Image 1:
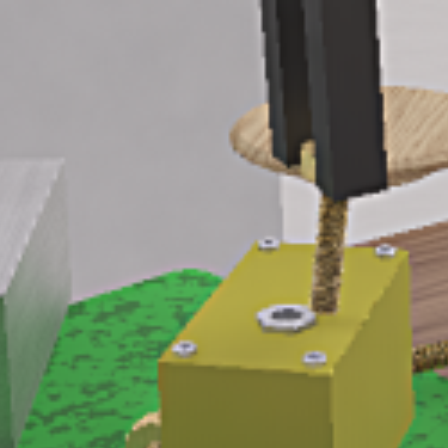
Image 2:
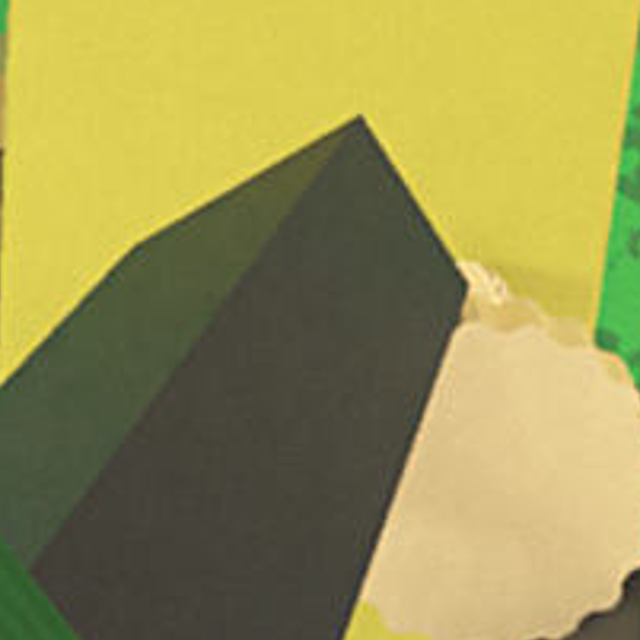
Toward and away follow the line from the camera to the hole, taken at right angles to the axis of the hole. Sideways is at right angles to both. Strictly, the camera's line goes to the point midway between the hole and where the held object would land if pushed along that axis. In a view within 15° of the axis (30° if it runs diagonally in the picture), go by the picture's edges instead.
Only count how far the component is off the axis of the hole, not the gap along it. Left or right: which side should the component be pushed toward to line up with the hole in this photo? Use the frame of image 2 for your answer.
left
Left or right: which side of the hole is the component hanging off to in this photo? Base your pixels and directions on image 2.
right
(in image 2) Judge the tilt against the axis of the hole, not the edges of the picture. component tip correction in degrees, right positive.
5
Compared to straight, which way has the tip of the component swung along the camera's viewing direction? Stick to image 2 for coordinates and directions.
Away from the camera
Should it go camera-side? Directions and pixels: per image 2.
No.
